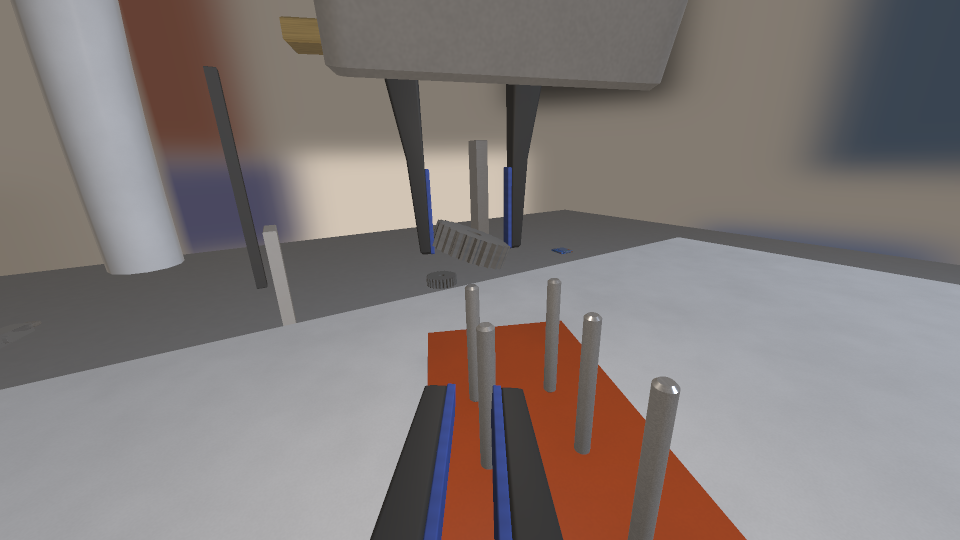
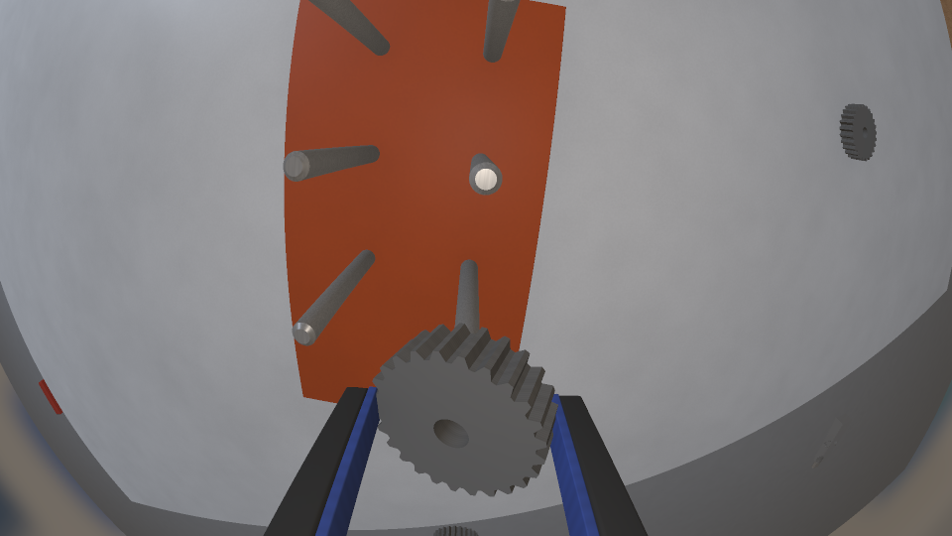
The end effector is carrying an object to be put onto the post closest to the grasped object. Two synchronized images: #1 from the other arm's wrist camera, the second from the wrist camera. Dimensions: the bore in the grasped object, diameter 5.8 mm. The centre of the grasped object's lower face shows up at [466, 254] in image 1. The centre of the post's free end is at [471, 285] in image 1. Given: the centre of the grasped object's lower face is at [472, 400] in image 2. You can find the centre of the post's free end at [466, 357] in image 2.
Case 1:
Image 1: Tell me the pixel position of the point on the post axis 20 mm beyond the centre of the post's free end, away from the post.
[469, 235]
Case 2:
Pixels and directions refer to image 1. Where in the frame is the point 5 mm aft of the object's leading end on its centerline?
[471, 242]
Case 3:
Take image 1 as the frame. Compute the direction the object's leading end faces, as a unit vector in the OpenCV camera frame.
[-0.34, 0.92, 0.20]
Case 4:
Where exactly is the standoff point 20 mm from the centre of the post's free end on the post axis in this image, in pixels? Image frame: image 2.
[463, 427]
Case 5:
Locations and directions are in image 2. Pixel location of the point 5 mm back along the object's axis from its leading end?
[460, 418]
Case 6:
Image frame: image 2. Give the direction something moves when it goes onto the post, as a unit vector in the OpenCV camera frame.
[-0.01, -0.33, 0.94]
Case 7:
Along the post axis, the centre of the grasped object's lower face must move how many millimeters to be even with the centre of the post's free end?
12.6 mm
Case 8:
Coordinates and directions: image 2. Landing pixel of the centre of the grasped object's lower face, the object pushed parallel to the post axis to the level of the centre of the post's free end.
[472, 360]
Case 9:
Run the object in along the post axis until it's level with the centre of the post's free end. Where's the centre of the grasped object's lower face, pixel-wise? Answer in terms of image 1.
[468, 285]
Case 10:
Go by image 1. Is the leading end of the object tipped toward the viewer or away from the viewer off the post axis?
Toward
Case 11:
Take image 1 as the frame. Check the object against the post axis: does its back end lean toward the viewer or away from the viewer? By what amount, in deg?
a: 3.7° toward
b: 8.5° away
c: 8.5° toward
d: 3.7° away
d
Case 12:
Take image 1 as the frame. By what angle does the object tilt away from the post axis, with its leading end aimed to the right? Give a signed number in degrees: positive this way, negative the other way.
-21.2
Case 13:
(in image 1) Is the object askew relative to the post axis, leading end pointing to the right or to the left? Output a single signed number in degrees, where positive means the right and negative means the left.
-21.2
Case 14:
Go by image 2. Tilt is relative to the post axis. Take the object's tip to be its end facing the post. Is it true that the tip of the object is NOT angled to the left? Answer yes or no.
yes
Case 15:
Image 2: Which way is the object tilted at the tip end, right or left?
Right
